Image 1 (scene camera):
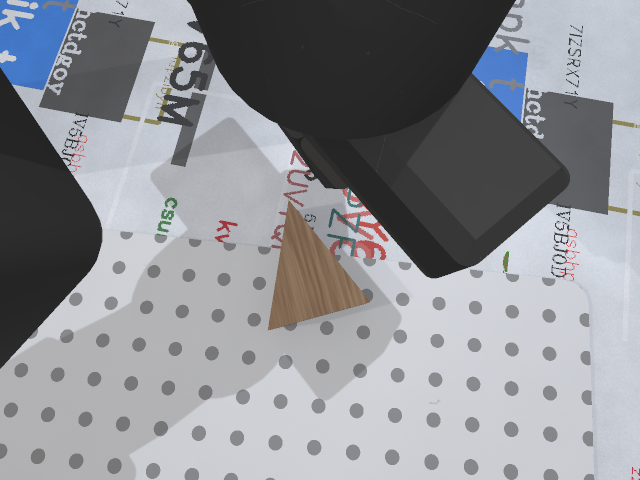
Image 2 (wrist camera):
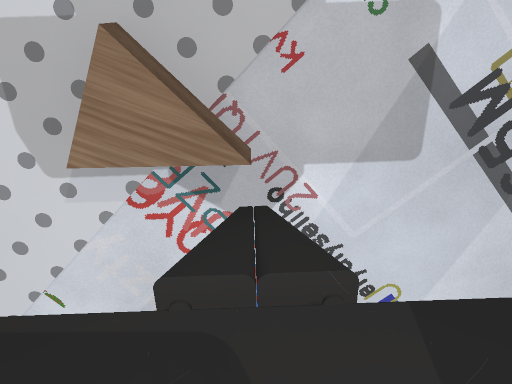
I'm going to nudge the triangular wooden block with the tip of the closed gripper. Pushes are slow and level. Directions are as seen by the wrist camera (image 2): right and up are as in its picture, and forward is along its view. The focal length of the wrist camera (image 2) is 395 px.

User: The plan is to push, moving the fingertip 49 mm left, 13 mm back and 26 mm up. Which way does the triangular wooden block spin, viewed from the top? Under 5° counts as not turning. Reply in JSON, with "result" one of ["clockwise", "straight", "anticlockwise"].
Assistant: {"result": "clockwise"}

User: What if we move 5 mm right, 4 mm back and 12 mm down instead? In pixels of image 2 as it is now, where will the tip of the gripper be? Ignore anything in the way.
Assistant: (269, 259)

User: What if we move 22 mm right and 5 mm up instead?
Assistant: (313, 212)

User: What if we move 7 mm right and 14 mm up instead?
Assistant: (272, 189)
